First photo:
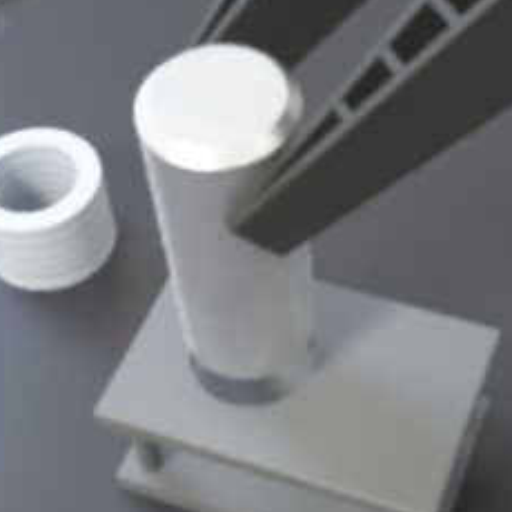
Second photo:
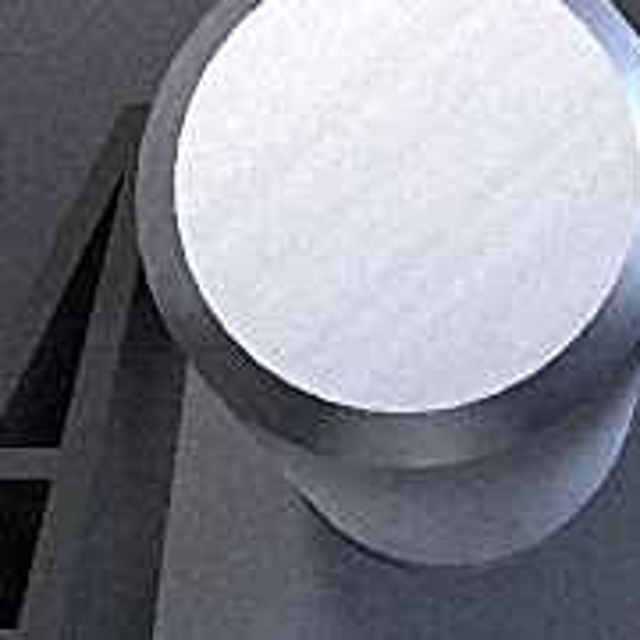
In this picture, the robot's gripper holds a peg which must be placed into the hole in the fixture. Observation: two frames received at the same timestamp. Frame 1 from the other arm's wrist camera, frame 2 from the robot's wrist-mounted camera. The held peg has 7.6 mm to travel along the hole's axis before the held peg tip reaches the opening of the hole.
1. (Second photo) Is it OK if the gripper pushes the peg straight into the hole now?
Not yet. Tilt the peg's top 3° right, pivoting on its lower end. Then push it straight in.
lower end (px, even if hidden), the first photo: [249, 329]
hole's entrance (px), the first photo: [252, 353]
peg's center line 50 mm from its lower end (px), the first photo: [223, 144]
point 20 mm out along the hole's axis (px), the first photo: [244, 288]
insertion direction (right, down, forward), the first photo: [0.05, 0.55, 0.84]
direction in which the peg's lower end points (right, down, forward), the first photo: [0.05, 0.51, 0.86]
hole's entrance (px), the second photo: [448, 386]
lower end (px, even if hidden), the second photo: [452, 373]
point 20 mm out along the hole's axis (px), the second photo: [452, 348]
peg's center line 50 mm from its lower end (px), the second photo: [418, 219]
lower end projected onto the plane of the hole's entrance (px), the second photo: [450, 386]
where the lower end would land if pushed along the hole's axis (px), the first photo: [252, 353]
